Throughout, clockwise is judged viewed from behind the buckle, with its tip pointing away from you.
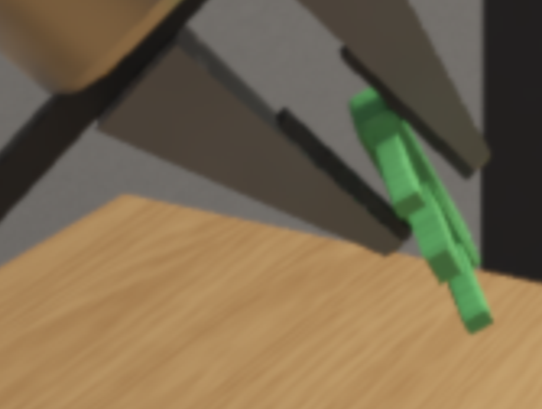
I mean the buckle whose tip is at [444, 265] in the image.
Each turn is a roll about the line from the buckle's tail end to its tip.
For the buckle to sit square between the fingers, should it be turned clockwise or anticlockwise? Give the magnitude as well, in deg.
clockwise, 16°
